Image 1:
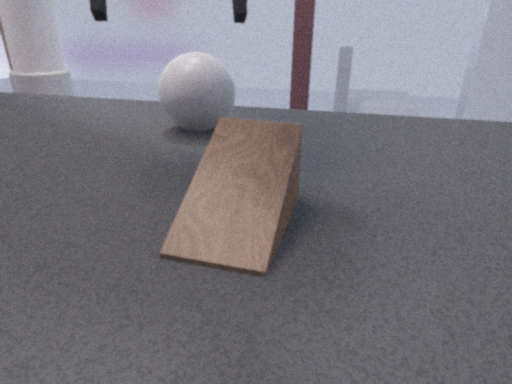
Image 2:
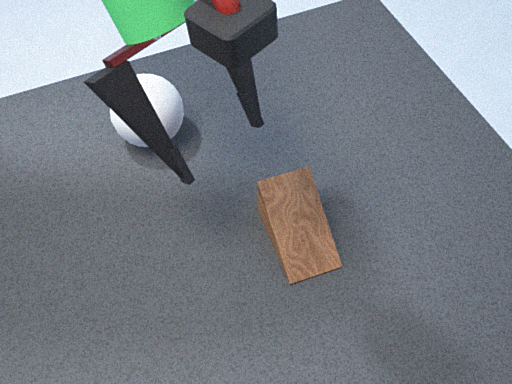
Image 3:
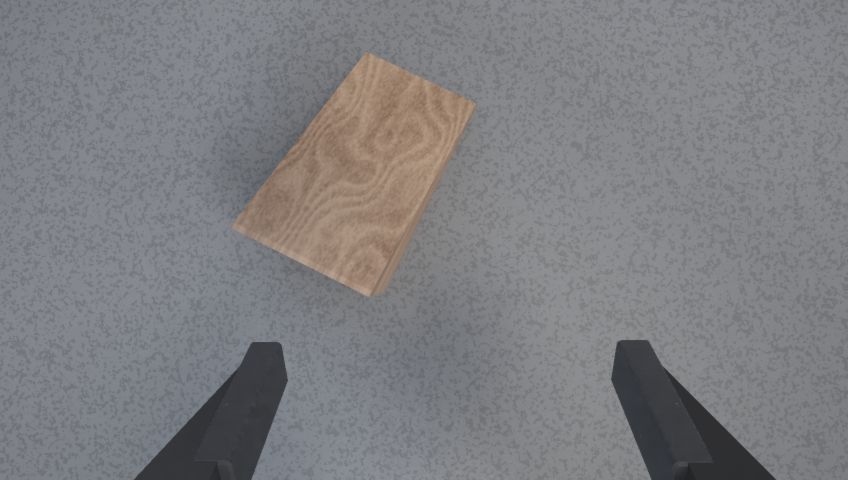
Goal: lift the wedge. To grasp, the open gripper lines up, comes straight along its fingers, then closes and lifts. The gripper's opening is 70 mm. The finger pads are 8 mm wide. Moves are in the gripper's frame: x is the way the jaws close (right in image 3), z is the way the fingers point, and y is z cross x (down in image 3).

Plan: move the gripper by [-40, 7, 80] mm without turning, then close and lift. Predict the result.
It's held firmly, and lifts cleanly.
